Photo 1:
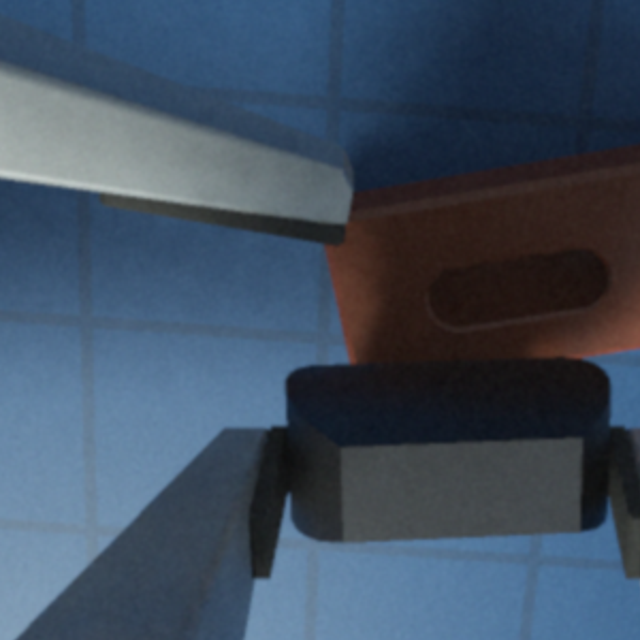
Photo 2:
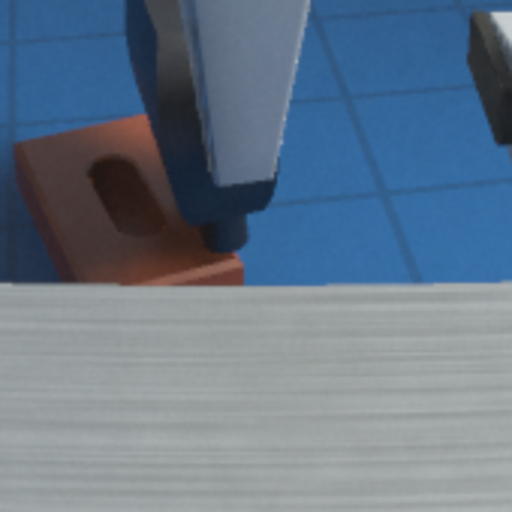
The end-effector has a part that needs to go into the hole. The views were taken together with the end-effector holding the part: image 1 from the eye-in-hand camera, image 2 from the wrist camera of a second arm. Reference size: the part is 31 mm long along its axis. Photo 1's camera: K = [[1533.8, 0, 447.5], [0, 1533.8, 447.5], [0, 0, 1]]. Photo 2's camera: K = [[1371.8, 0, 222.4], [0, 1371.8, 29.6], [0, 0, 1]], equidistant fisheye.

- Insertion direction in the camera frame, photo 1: [0.00, -0.42, 0.91]
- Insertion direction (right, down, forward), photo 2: [0.02, 0.87, 0.48]
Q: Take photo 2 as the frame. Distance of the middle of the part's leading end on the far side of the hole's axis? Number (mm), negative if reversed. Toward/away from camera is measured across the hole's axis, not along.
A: -7.7
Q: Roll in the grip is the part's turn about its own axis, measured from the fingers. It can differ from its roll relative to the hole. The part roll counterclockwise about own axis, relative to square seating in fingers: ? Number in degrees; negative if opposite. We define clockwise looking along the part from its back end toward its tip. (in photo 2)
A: 0.3
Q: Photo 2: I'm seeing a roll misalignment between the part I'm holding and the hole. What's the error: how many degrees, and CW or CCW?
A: 9.8° CW
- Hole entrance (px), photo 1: x=518, y=290
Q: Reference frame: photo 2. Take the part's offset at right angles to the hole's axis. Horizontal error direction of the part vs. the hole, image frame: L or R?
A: R
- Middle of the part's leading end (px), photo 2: x=217, y=217
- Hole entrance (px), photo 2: x=126, y=193
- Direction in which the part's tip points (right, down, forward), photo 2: [0.13, 0.90, 0.41]
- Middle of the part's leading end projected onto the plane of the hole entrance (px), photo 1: x=430, y=381
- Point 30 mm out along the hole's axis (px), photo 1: x=532, y=404
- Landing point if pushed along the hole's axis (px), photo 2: x=217, y=224
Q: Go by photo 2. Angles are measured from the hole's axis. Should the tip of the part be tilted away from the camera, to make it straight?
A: Yes
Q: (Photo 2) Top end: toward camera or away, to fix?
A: toward
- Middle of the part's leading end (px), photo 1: x=430, y=385
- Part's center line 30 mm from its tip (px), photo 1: x=461, y=486
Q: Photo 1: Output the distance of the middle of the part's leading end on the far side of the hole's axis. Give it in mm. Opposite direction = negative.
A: 10.0
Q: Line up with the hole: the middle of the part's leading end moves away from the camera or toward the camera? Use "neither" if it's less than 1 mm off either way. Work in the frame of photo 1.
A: Toward
